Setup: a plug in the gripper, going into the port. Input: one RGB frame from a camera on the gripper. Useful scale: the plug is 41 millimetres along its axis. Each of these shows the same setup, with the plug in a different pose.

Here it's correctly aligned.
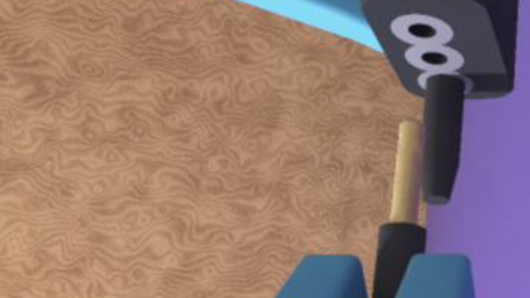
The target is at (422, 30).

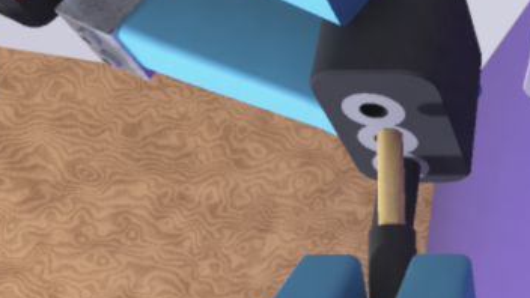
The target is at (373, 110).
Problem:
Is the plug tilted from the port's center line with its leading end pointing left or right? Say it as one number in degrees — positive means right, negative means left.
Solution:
-8

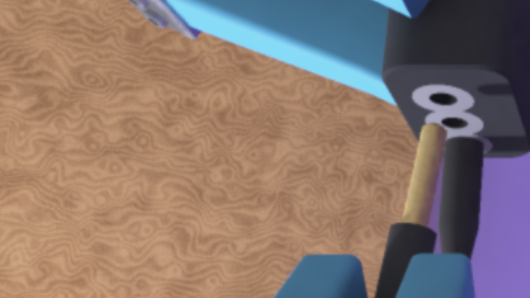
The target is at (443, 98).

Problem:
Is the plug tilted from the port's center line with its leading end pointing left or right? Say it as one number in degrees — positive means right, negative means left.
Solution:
6

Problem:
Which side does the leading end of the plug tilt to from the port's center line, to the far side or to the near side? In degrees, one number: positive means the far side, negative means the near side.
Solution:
1

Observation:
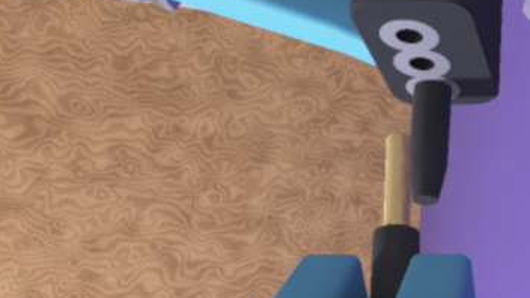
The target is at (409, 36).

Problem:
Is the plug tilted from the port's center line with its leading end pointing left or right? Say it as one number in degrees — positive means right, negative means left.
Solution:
-3

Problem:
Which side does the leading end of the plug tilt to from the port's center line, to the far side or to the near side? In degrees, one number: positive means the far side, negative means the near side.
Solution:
7

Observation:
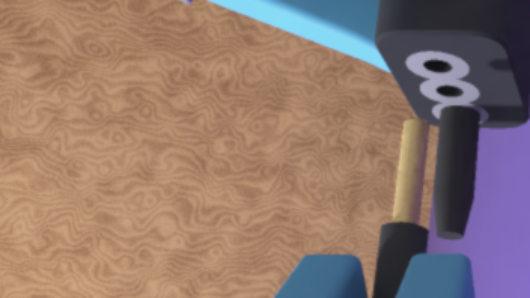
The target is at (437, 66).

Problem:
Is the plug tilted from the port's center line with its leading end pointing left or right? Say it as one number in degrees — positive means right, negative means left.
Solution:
1

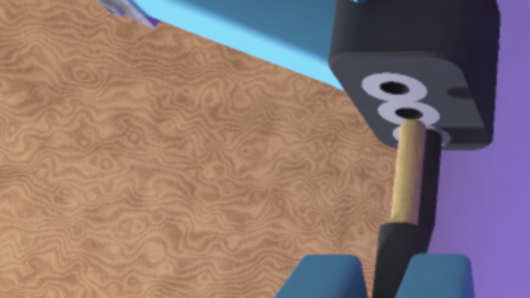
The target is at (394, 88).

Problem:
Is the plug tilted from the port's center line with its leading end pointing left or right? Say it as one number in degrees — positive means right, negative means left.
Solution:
0

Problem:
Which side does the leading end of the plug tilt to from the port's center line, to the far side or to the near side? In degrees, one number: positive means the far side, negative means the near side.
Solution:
0

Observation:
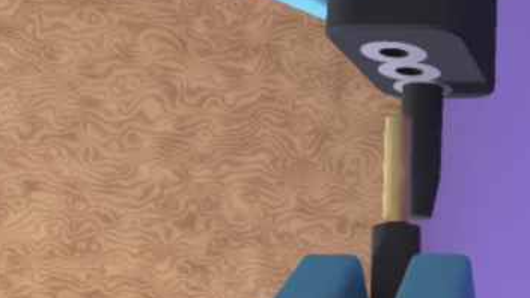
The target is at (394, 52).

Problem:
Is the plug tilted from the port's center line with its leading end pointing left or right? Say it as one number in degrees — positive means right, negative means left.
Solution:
-1

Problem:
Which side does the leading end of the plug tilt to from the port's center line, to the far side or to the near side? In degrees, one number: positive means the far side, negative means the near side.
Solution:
6
